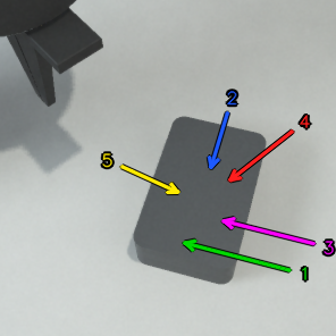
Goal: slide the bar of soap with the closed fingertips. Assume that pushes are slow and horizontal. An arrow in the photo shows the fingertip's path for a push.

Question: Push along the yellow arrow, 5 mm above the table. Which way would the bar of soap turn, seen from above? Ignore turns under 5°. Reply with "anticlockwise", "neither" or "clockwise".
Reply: neither
